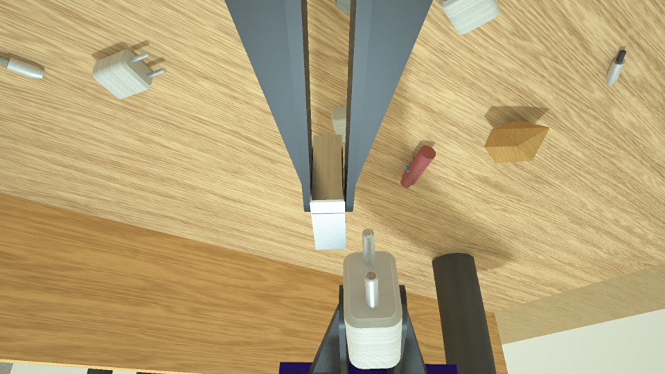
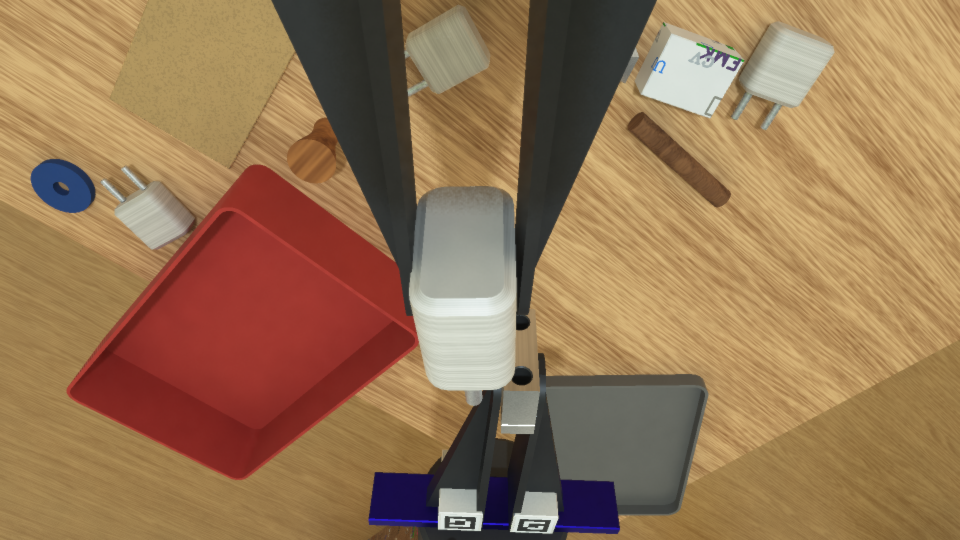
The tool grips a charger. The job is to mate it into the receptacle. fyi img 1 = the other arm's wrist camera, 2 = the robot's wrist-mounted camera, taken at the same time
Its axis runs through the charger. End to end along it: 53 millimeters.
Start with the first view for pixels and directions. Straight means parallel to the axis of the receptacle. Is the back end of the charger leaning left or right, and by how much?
Right, 2.6°

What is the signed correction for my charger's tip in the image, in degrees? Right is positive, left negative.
2.6°

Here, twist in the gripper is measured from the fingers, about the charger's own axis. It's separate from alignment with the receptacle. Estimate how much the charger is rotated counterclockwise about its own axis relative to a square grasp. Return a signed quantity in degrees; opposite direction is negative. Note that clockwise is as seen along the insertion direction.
-1.6

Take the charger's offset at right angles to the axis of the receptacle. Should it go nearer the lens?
No

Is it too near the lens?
Yes

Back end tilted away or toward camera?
toward

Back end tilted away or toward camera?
toward

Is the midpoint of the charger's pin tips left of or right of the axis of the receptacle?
right
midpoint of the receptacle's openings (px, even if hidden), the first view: (330, 214)
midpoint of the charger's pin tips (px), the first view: (369, 252)
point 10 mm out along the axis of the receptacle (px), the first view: (331, 231)
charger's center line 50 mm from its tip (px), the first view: (372, 327)
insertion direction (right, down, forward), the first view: [-0.04, -0.67, -0.75]
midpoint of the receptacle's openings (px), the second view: (520, 347)
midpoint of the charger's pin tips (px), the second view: (474, 366)
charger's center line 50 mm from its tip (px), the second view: (464, 249)
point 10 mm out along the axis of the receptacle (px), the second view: (522, 326)
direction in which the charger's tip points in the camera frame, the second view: [0.04, 0.60, 0.80]
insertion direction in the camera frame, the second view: [-0.01, 0.68, 0.73]
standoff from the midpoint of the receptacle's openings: 7.3 mm
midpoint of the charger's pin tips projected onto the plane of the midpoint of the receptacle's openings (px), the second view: (474, 381)
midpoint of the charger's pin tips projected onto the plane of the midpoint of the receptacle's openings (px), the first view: (370, 240)

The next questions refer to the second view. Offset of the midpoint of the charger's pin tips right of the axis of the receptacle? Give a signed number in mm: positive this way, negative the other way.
-12.4

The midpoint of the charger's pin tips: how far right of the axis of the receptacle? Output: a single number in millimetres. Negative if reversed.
-12.4
